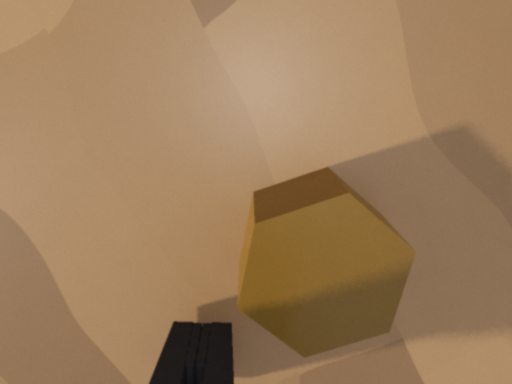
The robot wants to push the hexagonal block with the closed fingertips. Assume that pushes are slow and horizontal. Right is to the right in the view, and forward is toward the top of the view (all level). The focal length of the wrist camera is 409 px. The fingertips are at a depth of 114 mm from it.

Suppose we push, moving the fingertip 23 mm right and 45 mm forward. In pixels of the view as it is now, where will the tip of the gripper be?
(289, 203)

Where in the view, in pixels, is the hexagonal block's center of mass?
(316, 257)

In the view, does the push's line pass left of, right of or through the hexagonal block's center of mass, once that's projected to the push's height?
Left of it

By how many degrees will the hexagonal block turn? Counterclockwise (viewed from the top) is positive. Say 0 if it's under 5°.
-53

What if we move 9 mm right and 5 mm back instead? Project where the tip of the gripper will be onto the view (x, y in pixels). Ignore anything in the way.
(236, 372)
